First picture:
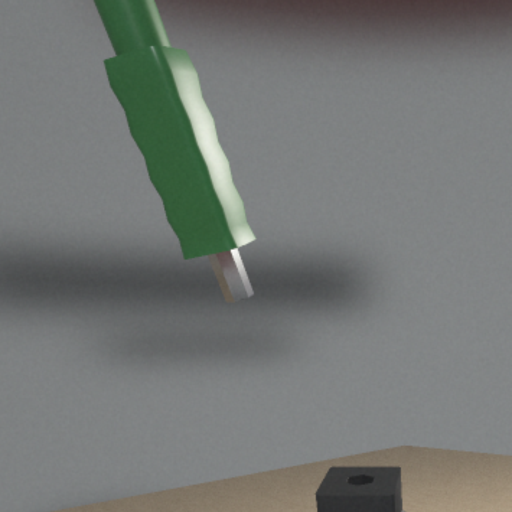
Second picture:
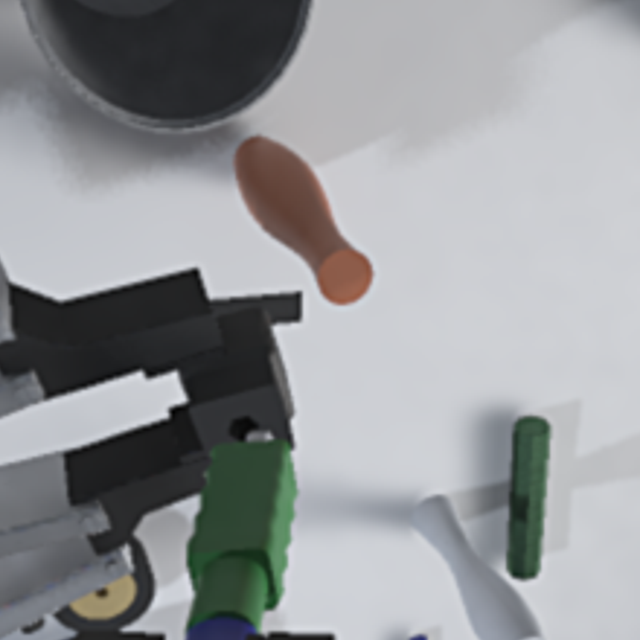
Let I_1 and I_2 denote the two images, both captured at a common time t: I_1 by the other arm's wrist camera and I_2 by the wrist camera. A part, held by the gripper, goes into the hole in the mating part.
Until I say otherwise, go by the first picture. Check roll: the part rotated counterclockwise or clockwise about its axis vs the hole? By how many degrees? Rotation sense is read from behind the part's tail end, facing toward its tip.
clockwise, 6°

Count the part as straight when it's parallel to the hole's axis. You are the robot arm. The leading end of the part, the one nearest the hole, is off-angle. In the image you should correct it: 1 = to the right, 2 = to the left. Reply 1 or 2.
2

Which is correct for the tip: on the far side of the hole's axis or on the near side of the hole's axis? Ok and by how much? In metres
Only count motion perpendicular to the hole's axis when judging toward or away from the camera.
far side, 0.0119 m

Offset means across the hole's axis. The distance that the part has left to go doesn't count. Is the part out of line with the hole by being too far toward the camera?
No

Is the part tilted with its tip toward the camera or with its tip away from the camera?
It's tilted 6° with its tip away from the camera.
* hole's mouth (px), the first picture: (360, 479)
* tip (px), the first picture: (240, 298)
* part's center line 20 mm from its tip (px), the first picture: (199, 193)
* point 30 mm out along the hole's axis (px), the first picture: (350, 347)
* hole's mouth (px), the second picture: (243, 429)
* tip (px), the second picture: (261, 445)
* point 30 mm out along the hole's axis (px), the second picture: (259, 521)
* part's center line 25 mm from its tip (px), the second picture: (245, 522)
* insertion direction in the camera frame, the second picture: [-0.20, -0.69, 0.69]
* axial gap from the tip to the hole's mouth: 0.0392 m
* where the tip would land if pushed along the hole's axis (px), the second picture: (239, 324)
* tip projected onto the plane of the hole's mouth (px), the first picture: (266, 470)
